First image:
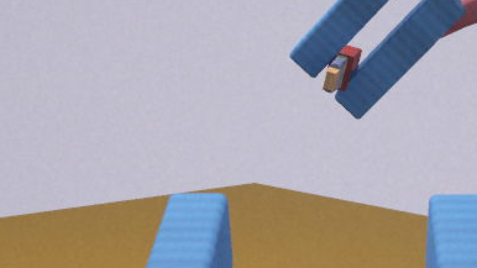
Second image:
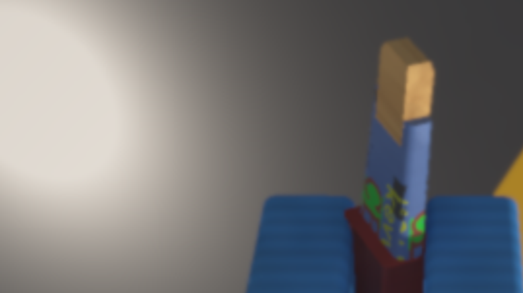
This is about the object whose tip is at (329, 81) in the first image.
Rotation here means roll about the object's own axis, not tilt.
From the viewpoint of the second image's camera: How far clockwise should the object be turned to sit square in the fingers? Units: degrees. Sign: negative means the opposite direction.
29
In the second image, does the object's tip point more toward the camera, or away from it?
Toward
